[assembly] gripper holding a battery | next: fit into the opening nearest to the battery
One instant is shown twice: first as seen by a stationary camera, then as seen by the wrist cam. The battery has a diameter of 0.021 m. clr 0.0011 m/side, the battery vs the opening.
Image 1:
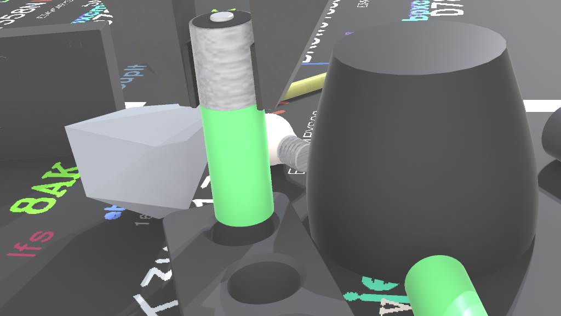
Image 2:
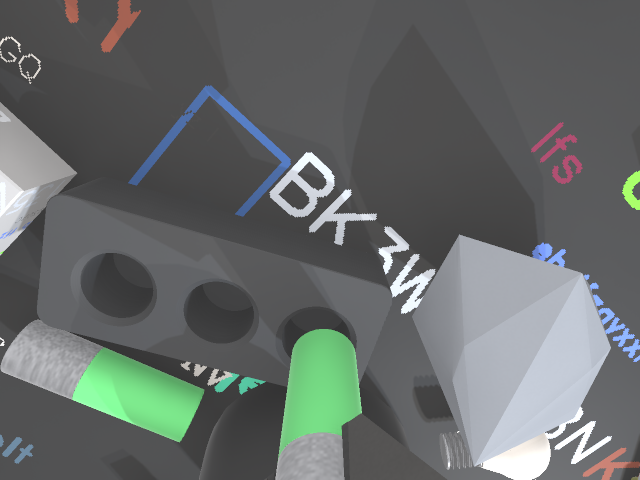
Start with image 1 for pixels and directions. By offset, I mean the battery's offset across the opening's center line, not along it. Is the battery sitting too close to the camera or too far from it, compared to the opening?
Too far
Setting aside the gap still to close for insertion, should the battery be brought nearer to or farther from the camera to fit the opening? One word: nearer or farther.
nearer
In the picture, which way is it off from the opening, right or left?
right
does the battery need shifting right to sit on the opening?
no
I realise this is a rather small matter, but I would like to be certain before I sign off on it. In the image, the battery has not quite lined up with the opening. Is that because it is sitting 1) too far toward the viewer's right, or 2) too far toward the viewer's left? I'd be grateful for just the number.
1
